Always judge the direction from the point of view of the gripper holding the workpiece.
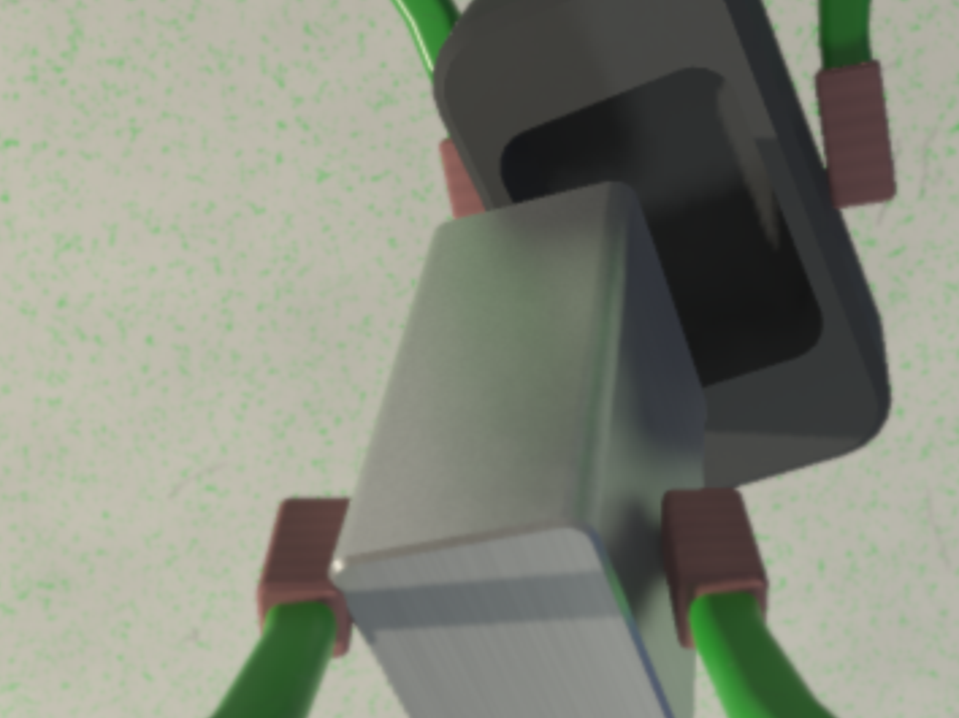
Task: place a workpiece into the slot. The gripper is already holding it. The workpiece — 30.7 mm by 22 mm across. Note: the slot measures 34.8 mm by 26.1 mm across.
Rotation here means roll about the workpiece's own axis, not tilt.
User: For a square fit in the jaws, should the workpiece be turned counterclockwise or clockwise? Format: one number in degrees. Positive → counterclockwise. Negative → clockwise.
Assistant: -18

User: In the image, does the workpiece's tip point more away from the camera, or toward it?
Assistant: Away

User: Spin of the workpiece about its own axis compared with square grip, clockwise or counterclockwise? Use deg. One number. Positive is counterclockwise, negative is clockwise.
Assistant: 18
